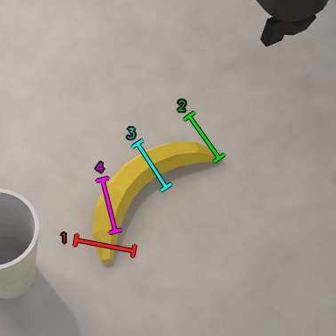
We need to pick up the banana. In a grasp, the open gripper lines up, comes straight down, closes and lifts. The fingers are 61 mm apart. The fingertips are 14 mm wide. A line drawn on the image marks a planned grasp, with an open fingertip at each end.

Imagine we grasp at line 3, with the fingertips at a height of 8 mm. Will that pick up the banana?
Yes.
